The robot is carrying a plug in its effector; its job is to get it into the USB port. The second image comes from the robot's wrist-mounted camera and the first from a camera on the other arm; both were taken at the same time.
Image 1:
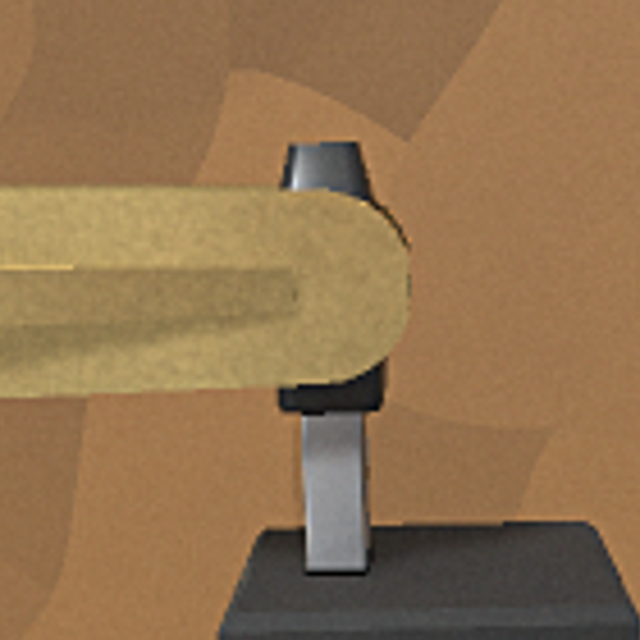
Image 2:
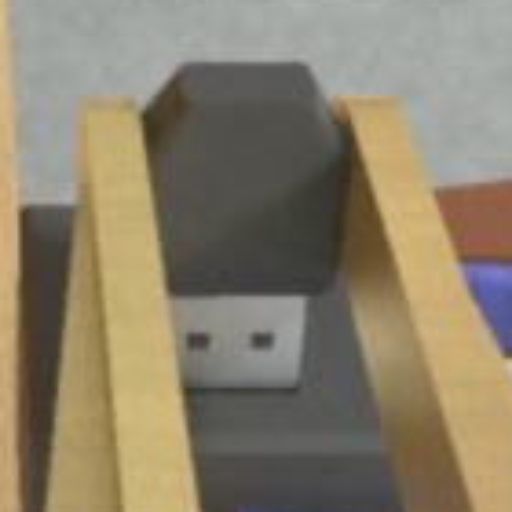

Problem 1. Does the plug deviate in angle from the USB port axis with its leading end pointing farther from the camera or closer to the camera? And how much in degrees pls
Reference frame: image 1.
0.0°
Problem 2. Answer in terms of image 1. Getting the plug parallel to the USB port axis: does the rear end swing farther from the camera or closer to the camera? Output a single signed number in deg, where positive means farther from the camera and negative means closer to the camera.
0.0
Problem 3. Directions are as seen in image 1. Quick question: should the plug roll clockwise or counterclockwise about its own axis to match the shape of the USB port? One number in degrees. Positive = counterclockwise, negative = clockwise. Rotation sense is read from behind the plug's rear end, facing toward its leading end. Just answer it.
0.0
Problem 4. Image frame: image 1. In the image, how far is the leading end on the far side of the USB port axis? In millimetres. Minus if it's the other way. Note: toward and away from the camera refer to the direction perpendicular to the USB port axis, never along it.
0.1
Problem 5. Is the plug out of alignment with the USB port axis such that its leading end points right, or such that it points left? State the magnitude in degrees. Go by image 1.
Right, 0.1°
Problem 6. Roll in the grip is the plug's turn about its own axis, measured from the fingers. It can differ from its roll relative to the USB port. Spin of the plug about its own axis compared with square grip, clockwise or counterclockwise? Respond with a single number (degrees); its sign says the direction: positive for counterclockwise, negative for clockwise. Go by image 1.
0.0
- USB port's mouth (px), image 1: (339, 560)
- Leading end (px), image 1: (339, 557)
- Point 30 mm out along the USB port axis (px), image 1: (326, 158)
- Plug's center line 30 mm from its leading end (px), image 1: (325, 155)
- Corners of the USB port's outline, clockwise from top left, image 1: (311, 546), (373, 544), (370, 575), (303, 576)
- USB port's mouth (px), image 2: (223, 370)
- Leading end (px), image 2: (221, 369)
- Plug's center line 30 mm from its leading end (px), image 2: (246, 90)
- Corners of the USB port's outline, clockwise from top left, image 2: (146, 348), (291, 347), (301, 393), (152, 394)
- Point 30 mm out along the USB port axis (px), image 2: (247, 91)
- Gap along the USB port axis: 0.2 mm
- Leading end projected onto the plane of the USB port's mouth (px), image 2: (221, 370)
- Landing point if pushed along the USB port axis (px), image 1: (339, 559)
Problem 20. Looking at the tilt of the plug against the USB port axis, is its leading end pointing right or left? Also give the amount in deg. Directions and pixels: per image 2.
0.0°
